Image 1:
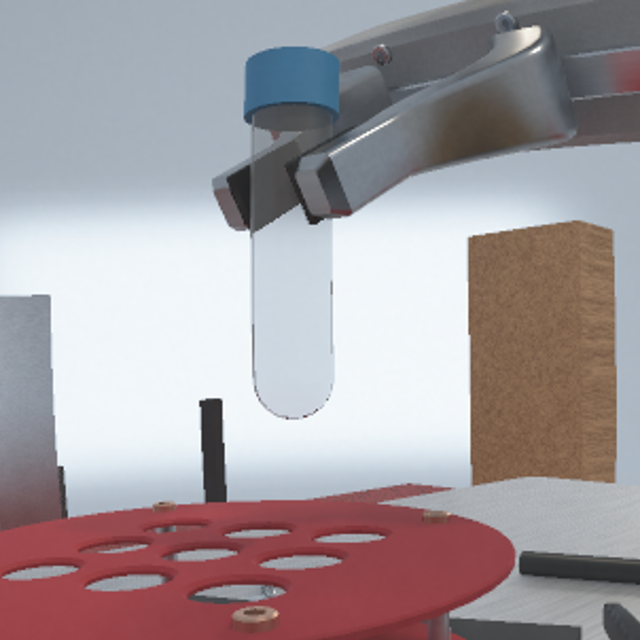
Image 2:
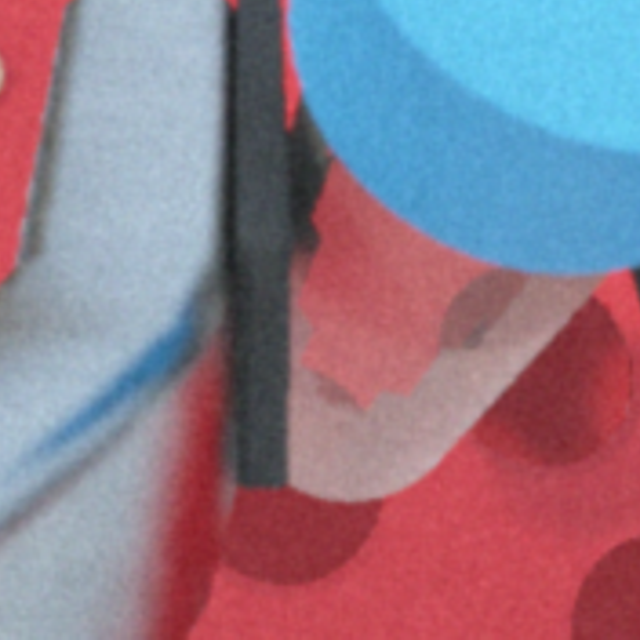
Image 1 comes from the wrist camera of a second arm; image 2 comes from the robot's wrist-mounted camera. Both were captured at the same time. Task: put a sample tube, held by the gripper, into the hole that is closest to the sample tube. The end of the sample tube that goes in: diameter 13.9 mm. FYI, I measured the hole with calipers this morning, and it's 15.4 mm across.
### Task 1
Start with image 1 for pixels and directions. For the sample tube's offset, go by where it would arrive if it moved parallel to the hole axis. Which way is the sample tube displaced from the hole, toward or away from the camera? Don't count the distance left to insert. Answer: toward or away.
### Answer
away
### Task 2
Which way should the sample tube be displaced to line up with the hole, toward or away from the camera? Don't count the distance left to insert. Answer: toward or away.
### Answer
toward
